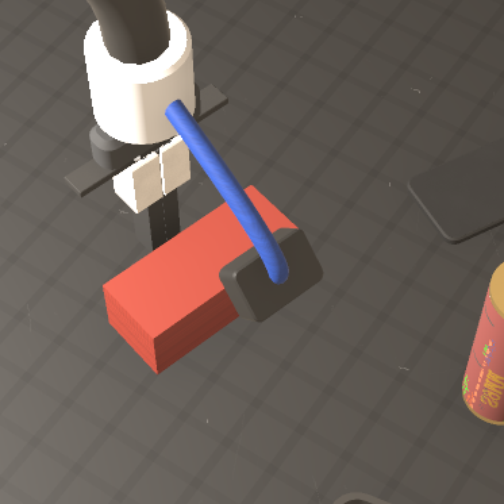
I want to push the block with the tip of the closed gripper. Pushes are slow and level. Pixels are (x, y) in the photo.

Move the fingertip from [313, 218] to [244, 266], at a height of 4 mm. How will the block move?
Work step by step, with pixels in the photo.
In the photo, it goes mostly left.
The center of mass is at [205, 278]. Projected to the push's height, it's at [206, 294].
The push's line passes through the center of mass.
Pushing left, through the center of mass, slides it with almost no turn.
Answer: It slides along with almost no turn.
